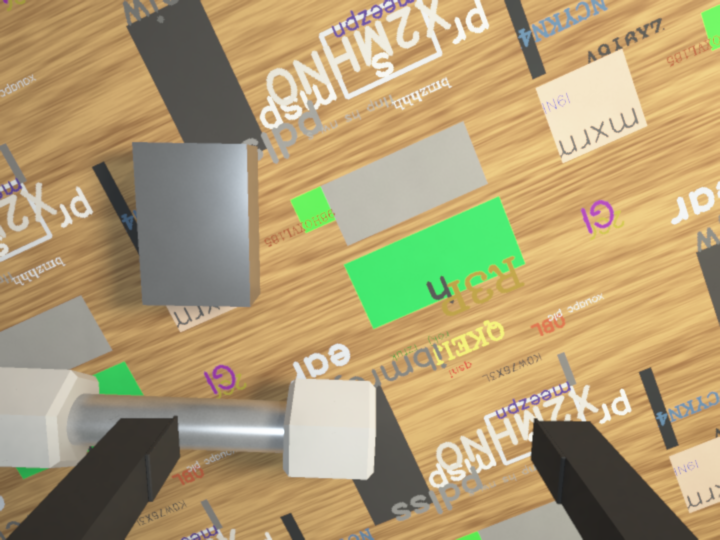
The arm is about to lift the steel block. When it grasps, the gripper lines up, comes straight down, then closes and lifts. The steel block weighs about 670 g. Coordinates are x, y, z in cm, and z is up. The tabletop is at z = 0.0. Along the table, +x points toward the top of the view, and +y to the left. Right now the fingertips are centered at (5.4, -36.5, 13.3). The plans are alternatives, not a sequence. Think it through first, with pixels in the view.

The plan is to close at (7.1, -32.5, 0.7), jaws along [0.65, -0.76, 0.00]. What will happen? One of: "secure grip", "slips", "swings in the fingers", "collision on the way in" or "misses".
Open fingertips: (206, 328) and (342, 212)
Their height above the table: 0.7 cm
Way in: clear.
The fingers overlap it by 1.7 cm from their tips.
They meet a corner or a slope.
That's too steep for friction to hold.
Answer: slips

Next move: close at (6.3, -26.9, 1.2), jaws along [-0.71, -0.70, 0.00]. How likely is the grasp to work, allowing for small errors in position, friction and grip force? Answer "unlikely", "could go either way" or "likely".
Open fingertips: (81, 224) and (222, 352)
Their height above the table: 1.2 cm
Way in: clear.
The fingers overlap it by 1.2 cm from their tips.
They meet a corner or a slope.
That's too steep for friction to hold.
Answer: unlikely
